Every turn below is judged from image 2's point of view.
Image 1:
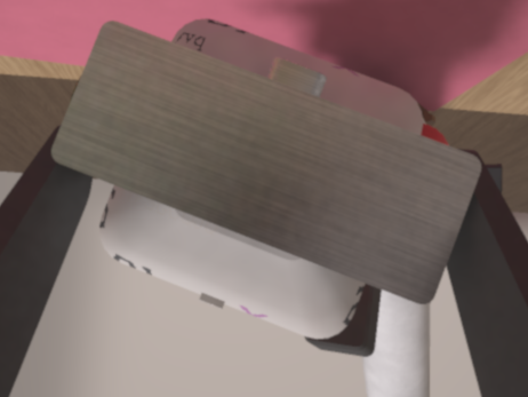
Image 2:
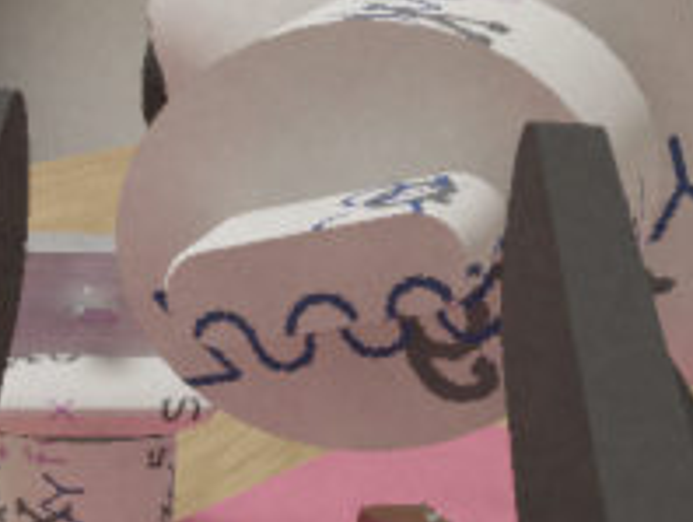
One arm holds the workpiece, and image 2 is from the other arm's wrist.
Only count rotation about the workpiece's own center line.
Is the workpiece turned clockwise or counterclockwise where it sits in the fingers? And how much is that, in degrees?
Counterclockwise, 17°
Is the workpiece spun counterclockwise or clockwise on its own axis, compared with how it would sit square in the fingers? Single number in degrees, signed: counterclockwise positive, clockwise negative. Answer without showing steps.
17
